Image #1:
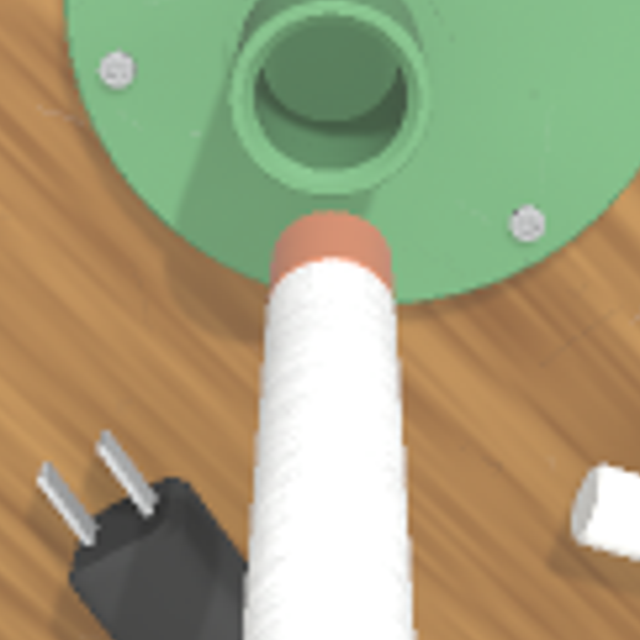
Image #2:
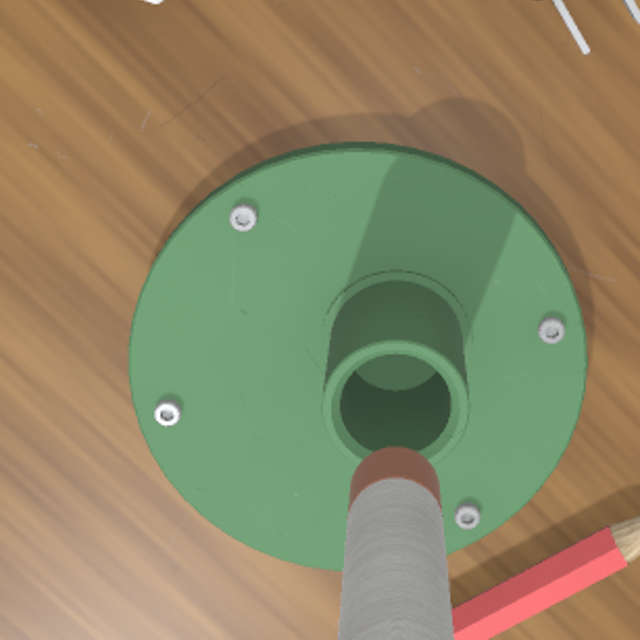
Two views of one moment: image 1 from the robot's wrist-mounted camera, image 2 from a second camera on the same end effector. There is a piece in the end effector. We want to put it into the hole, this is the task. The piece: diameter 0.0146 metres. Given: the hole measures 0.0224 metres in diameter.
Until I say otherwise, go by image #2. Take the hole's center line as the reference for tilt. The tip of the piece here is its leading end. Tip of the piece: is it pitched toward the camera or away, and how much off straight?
Away, 8°
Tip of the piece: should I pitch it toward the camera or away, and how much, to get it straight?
Toward, 8°
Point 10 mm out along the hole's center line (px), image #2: (395,435)
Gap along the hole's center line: 43.2 mm
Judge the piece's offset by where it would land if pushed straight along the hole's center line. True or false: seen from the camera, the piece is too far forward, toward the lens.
True
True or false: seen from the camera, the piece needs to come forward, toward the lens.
False
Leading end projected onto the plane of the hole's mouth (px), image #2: (396,367)
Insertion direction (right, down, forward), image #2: [-0.03, -0.22, 0.97]
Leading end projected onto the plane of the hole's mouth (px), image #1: (330,160)
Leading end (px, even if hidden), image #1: (331,261)
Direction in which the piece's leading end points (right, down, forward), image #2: [-0.04, -0.08, 1.00]
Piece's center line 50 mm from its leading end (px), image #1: (329,508)
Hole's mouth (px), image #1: (330,100)
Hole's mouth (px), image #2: (395,409)
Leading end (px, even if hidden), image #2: (394,487)
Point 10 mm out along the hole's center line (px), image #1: (331,118)
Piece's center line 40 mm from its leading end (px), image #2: (395,615)
